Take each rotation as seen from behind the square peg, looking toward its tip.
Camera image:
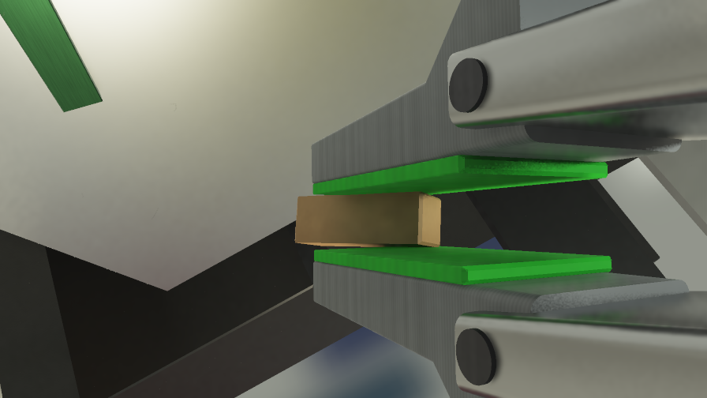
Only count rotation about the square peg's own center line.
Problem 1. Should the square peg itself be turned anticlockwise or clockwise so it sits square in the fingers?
Anticlockwise

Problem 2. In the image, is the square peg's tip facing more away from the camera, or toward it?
Away

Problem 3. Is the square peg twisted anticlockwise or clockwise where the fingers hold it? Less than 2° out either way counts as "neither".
Clockwise
